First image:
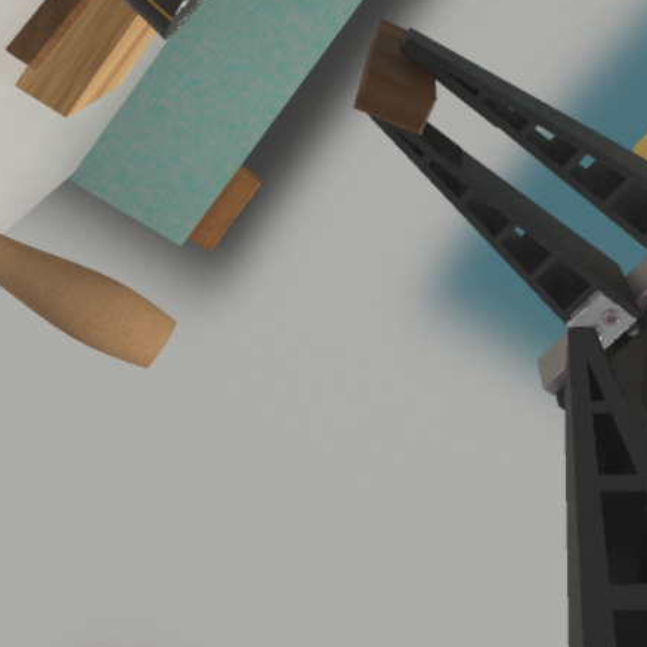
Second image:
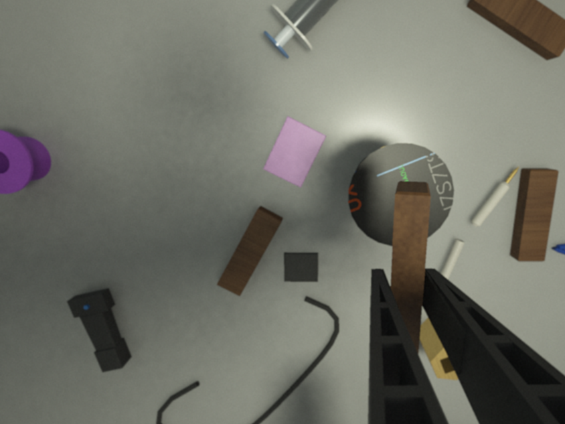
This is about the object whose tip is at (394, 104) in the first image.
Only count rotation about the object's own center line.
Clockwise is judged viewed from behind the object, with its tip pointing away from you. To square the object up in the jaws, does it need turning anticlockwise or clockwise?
anticlockwise
